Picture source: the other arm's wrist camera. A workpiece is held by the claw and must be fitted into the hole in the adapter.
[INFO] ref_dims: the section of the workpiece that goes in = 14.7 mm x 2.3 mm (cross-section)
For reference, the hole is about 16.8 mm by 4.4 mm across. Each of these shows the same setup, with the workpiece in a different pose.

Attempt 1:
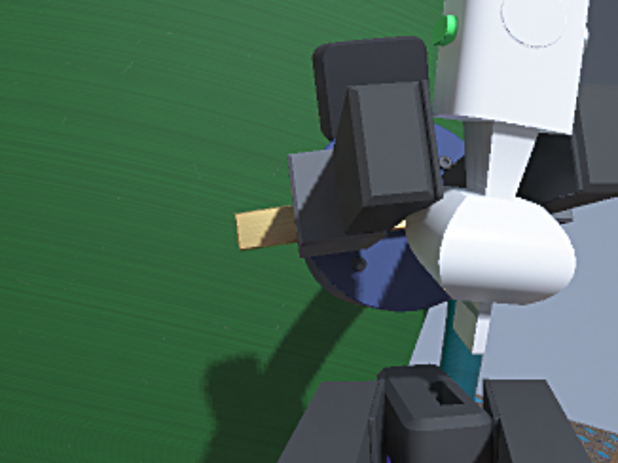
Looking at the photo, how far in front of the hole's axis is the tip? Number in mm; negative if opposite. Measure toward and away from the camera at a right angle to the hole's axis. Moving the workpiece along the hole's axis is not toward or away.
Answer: -1.8
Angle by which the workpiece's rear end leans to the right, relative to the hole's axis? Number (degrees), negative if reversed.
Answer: 9
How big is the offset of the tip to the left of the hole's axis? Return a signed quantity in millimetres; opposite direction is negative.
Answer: -5.2
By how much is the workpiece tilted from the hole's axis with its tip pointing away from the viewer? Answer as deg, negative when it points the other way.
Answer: 8

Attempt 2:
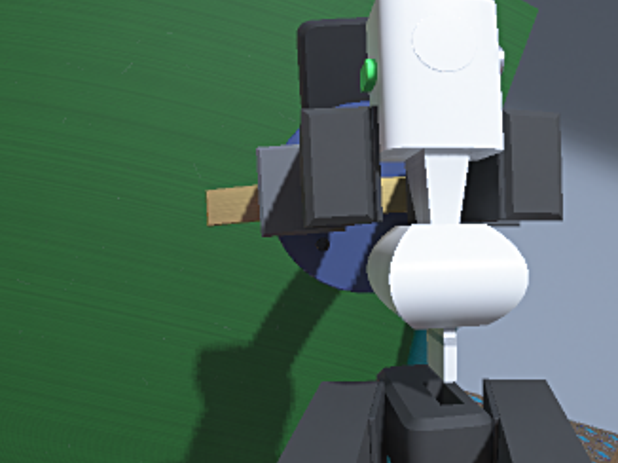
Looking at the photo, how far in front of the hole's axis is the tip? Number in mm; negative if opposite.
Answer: 0.0
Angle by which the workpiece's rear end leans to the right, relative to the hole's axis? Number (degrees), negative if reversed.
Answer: 0
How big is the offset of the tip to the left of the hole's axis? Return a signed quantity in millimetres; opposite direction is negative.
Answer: 0.0
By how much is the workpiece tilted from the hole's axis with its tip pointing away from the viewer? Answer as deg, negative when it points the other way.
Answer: 0

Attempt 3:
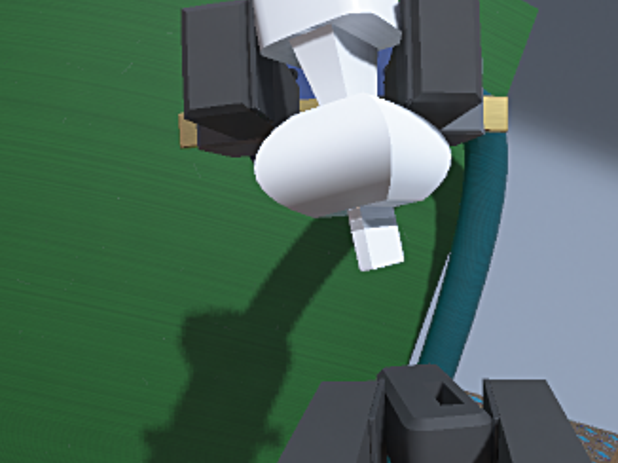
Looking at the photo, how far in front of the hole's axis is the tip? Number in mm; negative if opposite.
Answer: 7.5
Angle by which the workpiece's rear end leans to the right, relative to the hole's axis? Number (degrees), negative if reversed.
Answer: -9
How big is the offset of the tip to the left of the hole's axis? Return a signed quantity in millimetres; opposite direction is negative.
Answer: 9.9
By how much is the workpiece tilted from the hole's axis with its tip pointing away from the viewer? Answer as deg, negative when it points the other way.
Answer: -2

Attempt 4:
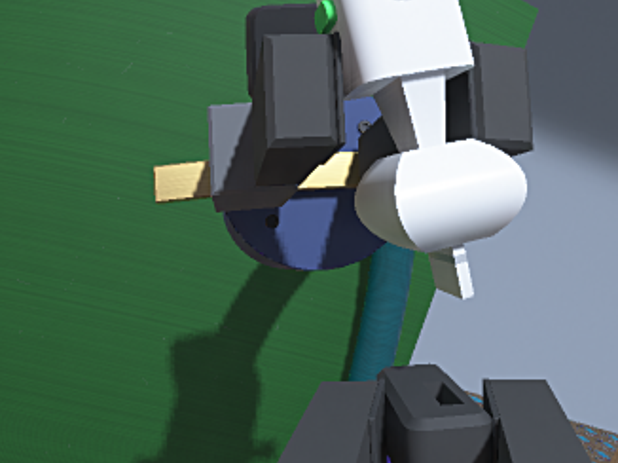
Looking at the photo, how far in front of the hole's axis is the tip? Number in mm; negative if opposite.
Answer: -4.5
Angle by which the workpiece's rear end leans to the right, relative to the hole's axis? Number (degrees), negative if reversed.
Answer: -10
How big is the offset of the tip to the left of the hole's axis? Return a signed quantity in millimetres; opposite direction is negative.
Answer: -2.8
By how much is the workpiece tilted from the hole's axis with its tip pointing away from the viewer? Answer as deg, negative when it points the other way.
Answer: 7

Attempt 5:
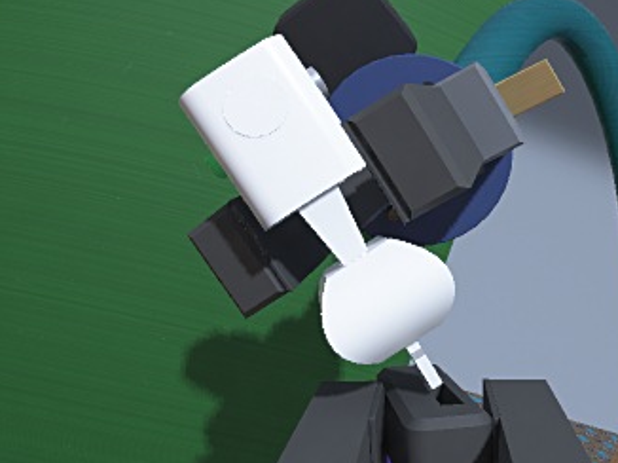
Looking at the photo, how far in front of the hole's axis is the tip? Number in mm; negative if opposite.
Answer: -3.8
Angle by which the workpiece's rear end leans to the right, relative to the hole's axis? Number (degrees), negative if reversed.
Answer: -29
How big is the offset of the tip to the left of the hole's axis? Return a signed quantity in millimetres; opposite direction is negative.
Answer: 2.2
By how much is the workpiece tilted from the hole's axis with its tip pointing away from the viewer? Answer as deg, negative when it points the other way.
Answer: 8

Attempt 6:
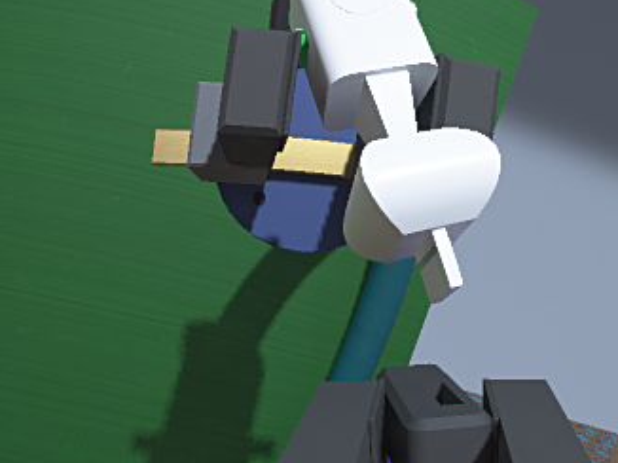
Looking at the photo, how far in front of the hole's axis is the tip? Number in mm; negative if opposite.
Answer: 4.8
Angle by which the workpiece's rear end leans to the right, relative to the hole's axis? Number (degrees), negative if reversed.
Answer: -16
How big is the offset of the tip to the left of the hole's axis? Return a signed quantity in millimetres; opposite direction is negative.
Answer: -1.2
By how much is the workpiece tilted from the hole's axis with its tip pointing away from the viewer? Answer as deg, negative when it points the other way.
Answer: -15

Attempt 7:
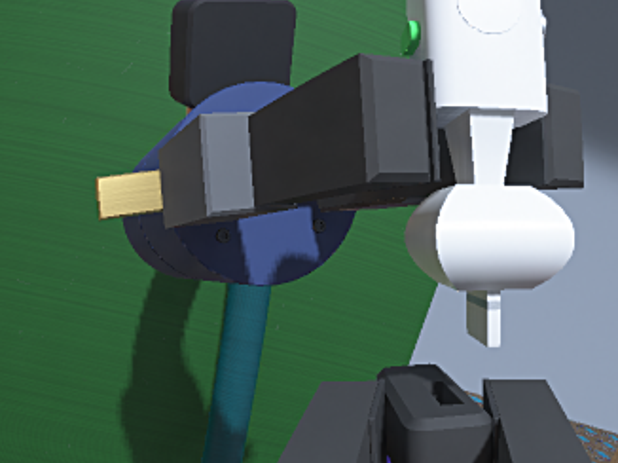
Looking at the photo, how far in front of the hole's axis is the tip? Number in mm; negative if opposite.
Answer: 0.8
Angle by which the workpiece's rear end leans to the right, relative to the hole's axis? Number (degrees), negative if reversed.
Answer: 0
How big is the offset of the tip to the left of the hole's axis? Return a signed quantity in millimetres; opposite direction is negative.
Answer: -8.0
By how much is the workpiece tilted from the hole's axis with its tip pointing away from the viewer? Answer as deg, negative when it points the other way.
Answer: 0
